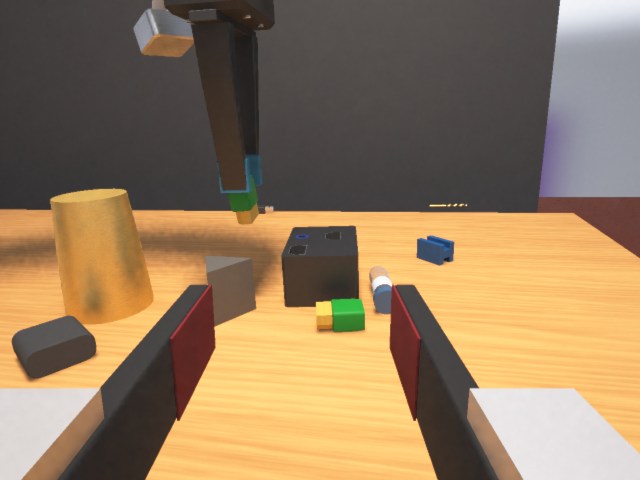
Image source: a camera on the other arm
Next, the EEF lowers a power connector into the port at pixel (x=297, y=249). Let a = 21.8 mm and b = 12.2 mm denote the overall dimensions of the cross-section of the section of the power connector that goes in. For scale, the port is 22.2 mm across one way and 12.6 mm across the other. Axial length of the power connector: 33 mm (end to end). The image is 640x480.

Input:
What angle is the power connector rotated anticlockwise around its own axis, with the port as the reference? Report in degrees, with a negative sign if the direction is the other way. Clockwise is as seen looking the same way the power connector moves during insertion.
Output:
-4
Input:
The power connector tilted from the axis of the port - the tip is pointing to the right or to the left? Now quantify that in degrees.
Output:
right, 7°
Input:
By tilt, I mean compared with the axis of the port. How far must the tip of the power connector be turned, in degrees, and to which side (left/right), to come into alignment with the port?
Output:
7 degrees, left
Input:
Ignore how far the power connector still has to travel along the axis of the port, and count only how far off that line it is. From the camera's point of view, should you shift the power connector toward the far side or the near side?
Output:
The near side
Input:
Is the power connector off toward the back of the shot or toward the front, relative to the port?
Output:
Toward the back
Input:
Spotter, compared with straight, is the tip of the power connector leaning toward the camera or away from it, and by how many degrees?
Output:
Away from the camera, 5°
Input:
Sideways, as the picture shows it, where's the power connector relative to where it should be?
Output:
Too far left
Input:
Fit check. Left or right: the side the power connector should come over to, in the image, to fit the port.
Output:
Right
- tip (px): [248, 219]
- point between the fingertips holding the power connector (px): [242, 188]
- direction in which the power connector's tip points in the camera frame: [0.14, 0.91, 0.39]
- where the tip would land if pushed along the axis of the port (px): [251, 249]
